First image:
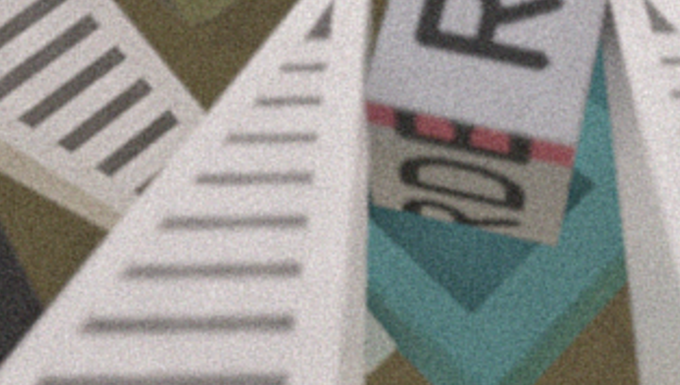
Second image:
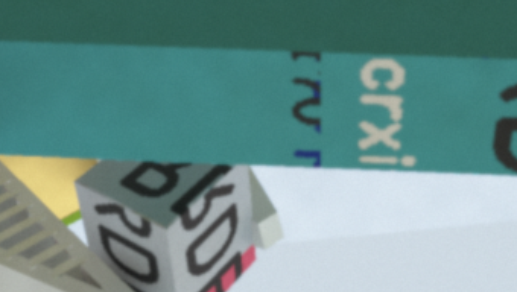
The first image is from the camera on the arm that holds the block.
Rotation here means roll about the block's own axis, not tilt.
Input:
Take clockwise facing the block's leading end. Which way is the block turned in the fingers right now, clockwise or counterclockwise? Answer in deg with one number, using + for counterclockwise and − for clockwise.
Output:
15
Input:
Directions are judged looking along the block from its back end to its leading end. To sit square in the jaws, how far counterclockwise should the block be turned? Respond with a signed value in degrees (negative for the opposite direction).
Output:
15
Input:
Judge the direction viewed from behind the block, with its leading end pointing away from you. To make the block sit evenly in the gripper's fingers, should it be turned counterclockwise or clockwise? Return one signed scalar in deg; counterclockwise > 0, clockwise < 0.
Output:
15
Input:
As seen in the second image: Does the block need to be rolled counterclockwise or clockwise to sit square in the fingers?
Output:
Clockwise
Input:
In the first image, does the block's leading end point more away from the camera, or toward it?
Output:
Away
